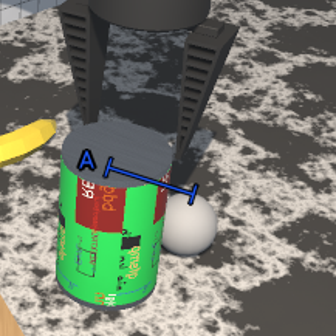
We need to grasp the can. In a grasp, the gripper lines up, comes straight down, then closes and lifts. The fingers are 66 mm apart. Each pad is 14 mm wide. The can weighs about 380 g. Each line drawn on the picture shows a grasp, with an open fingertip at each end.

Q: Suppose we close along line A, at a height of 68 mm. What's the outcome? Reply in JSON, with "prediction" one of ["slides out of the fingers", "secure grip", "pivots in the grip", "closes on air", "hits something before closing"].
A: {"prediction": "hits something before closing"}
